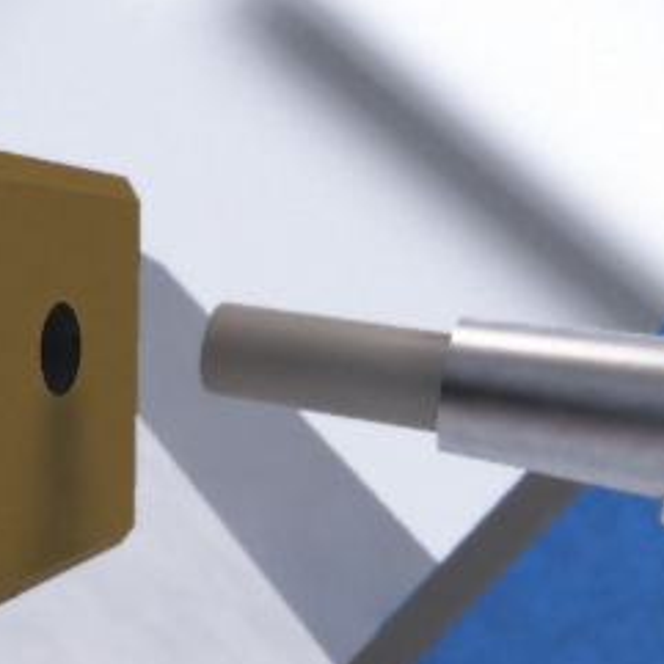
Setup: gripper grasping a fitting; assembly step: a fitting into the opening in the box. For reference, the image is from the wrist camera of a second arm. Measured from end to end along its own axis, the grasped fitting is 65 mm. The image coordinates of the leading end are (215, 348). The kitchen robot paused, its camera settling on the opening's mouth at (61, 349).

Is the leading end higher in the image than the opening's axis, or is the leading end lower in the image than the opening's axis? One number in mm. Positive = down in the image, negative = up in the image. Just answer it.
-0.5
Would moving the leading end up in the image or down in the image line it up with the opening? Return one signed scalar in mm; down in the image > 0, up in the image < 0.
0.5
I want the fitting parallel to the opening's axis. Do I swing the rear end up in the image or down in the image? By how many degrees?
up, 6°
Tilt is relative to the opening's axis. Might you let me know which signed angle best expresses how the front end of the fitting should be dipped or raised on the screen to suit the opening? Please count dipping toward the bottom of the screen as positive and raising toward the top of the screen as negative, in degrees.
+6°
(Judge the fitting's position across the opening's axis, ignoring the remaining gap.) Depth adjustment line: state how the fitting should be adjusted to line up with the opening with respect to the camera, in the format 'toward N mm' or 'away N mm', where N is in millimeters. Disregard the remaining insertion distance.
toward 0.6 mm
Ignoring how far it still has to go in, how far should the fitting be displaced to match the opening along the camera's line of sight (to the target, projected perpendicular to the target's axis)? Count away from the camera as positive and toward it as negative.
-0.6 mm
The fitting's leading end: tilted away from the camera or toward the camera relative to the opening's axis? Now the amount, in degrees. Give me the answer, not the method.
toward, 1°
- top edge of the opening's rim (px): (63, 302)
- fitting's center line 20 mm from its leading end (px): (542, 398)
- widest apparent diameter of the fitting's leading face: 95 px
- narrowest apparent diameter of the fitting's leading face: 29 px
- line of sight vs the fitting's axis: 72°
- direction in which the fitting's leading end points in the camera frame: [-0.92, -0.17, 0.35]
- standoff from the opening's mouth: 10.5 mm
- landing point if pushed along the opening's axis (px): (65, 341)
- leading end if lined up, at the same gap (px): (212, 356)
